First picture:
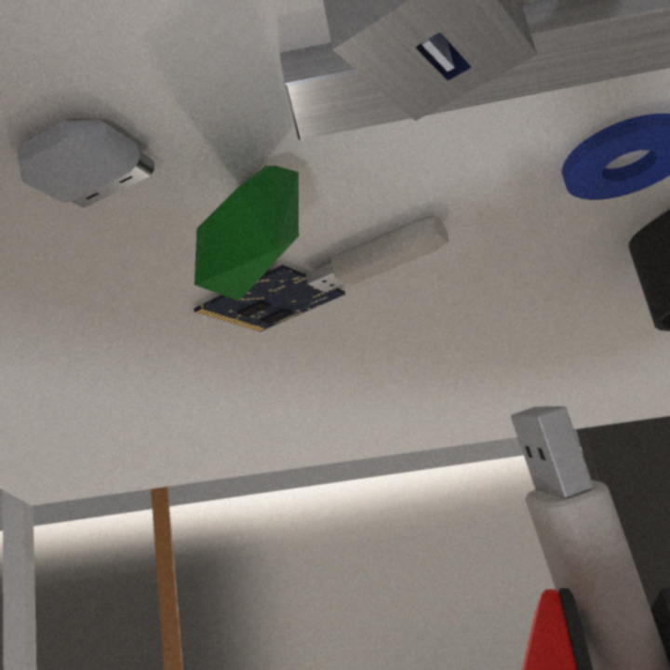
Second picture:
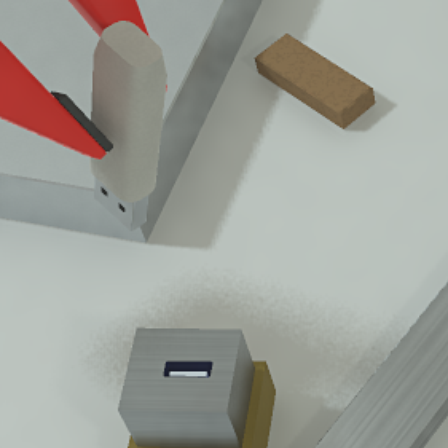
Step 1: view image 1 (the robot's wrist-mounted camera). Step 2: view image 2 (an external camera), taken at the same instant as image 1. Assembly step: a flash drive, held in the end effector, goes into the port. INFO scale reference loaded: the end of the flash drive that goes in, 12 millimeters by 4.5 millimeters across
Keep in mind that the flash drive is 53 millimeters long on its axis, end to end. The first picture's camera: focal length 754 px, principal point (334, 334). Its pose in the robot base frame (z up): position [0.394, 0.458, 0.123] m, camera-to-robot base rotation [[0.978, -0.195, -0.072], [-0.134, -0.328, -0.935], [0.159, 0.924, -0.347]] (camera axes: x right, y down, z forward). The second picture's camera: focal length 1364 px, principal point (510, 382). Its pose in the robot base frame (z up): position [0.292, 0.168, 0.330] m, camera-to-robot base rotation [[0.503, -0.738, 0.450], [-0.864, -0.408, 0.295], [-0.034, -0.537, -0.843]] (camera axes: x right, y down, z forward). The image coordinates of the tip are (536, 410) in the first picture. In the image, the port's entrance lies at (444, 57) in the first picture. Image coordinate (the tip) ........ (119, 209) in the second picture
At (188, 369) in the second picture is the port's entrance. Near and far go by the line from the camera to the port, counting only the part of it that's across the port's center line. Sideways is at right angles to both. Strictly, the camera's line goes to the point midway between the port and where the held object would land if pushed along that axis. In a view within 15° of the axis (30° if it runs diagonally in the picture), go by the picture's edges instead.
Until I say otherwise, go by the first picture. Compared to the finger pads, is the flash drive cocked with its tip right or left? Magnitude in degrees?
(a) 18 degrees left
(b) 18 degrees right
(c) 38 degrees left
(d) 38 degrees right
a
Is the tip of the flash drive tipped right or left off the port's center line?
left
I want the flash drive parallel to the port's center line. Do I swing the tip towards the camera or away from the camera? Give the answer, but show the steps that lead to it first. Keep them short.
If it were straight, the flash drive would be seen about 78° from end-on
It's seen about 96° from end-on
Its back end leans 96 - 78 = 18° away from the camera, so its tip points towards the camera
=> away
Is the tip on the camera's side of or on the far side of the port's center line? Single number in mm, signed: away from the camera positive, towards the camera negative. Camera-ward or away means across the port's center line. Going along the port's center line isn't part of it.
0.1
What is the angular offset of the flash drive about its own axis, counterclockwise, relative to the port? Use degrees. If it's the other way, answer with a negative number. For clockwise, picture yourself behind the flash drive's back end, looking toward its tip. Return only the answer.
-37
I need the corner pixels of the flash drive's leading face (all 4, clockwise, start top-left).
(509, 415), (536, 405), (566, 405), (536, 415)
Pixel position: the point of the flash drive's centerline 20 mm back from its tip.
(581, 542)
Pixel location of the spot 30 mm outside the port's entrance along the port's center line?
(482, 205)
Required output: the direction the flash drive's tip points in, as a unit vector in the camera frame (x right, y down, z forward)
[-0.31, -0.95, 0.07]
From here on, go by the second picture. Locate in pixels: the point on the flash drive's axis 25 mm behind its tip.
(125, 138)
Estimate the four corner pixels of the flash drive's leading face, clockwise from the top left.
(93, 197), (108, 187), (146, 222), (131, 232)
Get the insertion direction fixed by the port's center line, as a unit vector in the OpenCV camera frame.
[0.03, 0.54, 0.84]
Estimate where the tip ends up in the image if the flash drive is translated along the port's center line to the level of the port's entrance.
(188, 369)
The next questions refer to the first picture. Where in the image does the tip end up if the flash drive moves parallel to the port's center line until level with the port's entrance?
(443, 58)
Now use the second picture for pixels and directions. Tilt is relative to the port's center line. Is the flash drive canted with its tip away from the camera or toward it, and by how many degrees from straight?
Tip away from the camera, 10°
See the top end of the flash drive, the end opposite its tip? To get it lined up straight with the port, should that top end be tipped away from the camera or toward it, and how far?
Away from the camera, 10 degrees.
